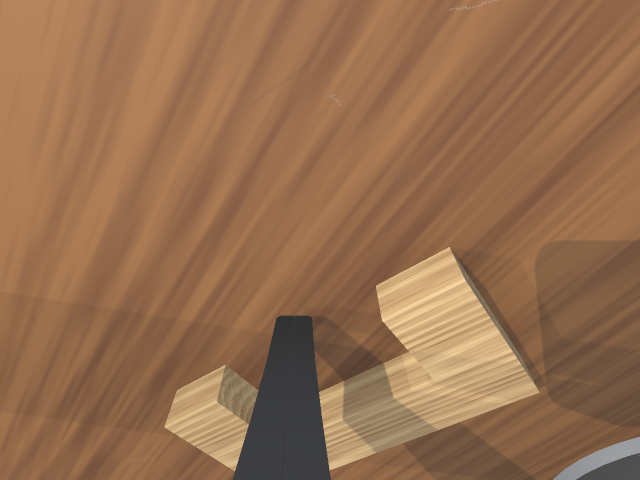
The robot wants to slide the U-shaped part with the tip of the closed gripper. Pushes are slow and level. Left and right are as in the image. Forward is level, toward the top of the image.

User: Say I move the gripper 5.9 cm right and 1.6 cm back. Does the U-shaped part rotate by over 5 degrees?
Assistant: Yes
